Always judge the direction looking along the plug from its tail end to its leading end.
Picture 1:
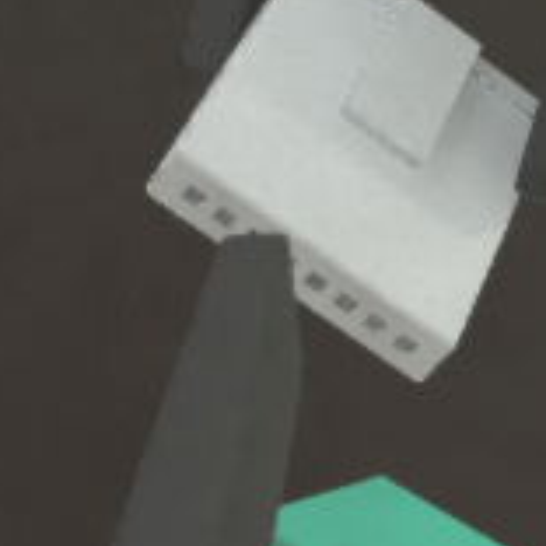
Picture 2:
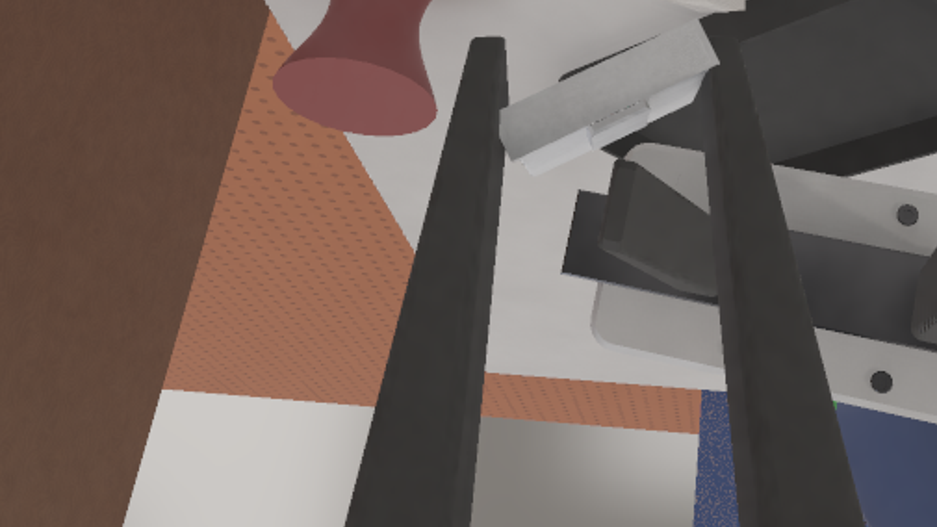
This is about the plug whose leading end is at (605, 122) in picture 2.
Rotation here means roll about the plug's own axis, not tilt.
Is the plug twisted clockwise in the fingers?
No
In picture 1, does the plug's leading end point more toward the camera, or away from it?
Toward
